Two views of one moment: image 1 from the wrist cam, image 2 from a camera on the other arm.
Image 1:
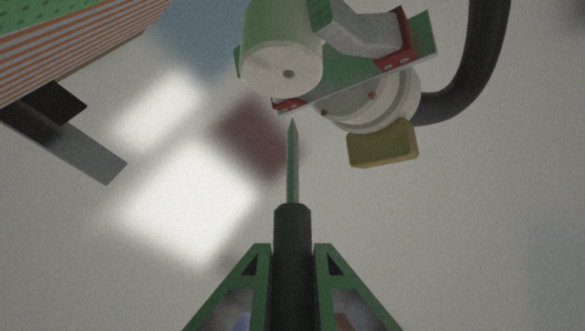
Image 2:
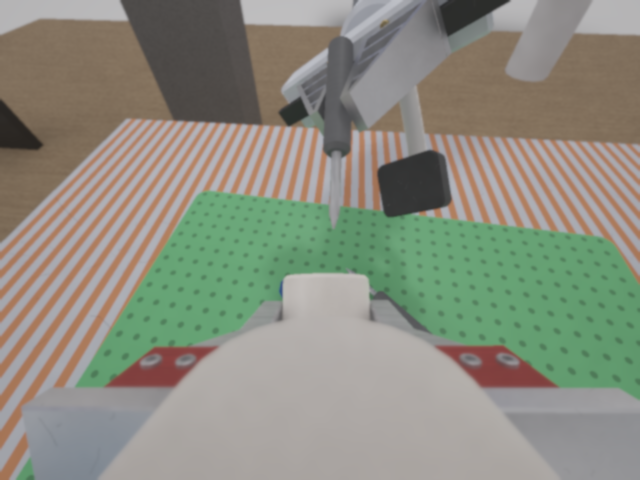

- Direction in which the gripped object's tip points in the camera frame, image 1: [0.00, -0.93, 0.37]
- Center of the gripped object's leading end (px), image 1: (292, 118)
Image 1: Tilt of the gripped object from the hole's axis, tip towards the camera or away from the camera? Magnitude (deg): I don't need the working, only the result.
4 degrees away
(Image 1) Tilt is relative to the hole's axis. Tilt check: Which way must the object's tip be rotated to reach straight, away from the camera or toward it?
The tip must be rotated 4° toward the camera.
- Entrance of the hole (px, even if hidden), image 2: (332, 276)
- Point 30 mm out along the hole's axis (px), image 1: (287, 140)
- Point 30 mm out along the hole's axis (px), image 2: (331, 207)
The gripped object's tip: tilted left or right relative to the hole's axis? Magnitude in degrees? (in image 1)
0 degrees
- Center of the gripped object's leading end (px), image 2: (333, 229)
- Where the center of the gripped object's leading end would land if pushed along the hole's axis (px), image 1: (292, 77)
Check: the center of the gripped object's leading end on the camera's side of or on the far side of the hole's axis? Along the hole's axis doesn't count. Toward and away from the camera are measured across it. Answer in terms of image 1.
Far side
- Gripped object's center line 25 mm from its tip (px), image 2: (335, 174)
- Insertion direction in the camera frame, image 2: [0.00, 0.99, -0.17]
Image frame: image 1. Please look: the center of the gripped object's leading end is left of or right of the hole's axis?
Right
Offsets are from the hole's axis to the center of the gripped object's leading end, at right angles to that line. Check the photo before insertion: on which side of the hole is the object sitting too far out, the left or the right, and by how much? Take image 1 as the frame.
The right, 2.0 mm
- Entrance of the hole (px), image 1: (288, 75)
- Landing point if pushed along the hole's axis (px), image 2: (334, 275)
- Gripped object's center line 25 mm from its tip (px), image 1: (292, 177)
